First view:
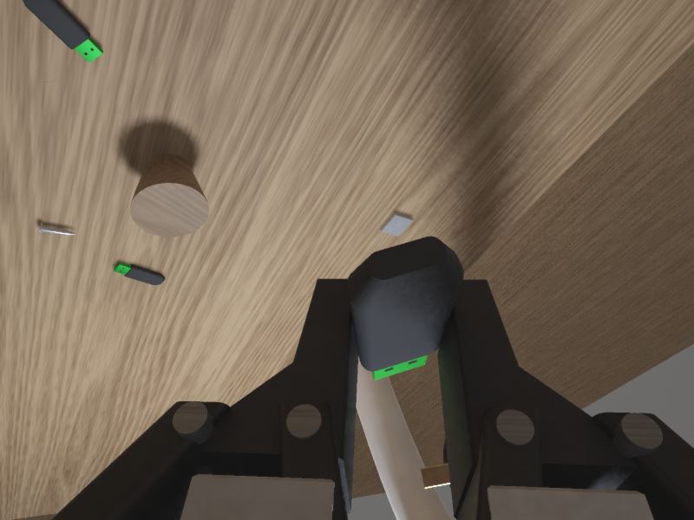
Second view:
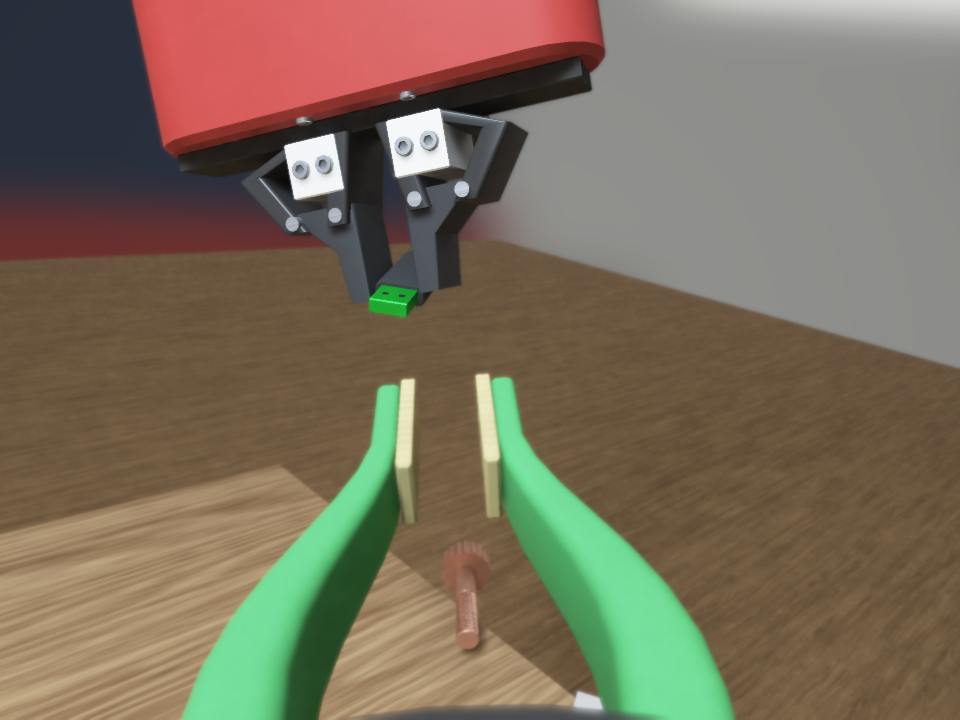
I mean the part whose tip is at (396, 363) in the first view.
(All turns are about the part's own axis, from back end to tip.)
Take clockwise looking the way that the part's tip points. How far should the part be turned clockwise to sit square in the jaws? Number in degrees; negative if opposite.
19

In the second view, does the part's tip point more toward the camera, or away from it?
toward

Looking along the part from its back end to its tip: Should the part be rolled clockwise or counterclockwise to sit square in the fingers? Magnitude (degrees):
19 degrees clockwise

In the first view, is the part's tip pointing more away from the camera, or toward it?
away
